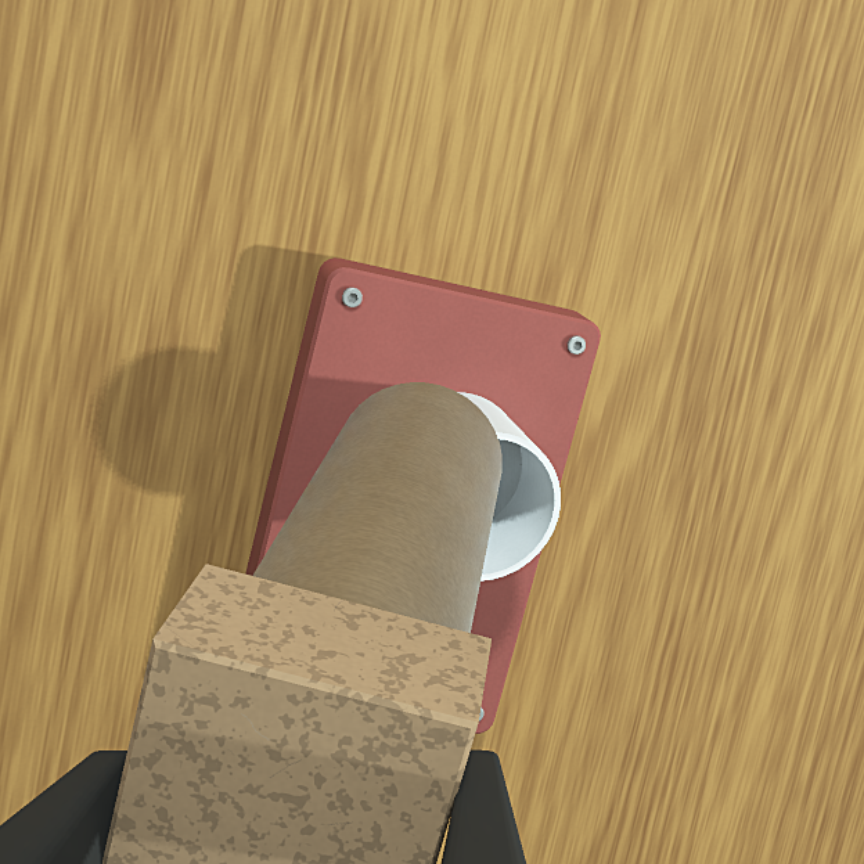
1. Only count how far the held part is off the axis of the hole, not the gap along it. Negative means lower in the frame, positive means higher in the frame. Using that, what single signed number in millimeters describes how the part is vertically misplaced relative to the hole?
+20.2 mm
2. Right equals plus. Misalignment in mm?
-17.8 mm
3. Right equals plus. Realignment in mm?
17.8 mm
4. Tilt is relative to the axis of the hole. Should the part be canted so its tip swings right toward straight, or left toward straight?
Left
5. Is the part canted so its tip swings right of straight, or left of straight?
Right
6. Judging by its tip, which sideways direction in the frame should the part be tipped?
Left
